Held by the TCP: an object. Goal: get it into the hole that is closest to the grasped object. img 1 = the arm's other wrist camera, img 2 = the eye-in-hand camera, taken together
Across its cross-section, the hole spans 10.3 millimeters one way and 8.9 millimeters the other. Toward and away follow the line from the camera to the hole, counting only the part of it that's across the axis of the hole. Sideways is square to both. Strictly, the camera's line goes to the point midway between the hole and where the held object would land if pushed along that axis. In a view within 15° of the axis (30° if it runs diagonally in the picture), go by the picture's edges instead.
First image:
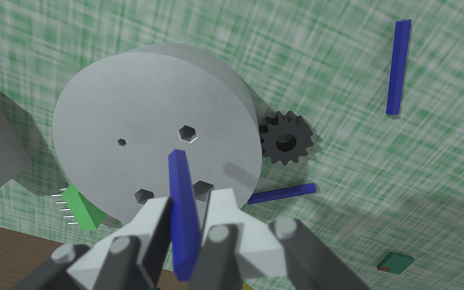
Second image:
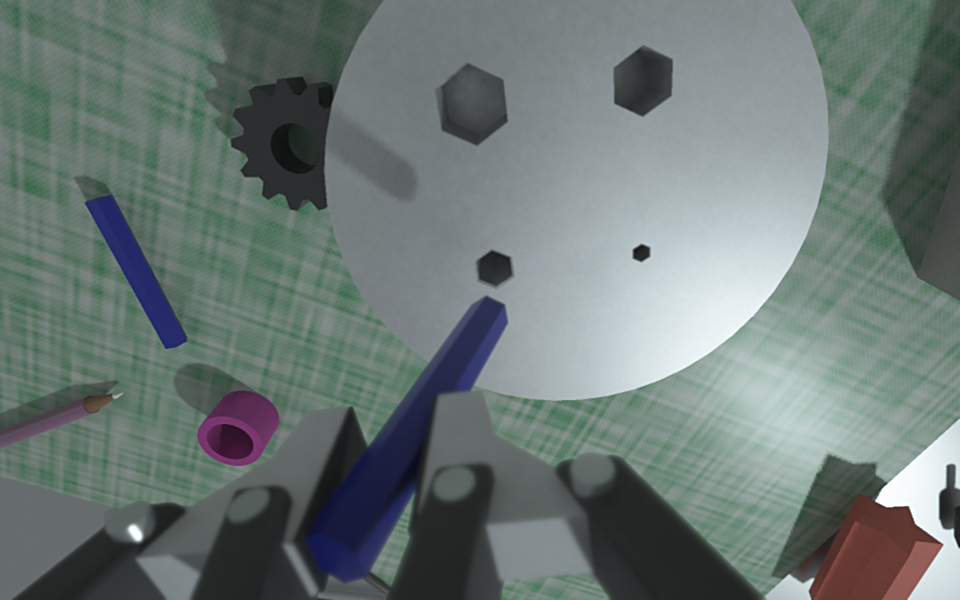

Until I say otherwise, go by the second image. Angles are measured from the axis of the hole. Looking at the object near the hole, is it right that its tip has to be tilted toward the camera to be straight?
No
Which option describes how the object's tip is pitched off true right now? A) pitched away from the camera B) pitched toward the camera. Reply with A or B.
B
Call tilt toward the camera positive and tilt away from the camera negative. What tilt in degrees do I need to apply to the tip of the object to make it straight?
-3°
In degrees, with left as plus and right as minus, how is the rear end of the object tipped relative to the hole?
+17°
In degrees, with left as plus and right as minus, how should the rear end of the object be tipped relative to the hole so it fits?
-17°
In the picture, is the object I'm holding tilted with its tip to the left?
No
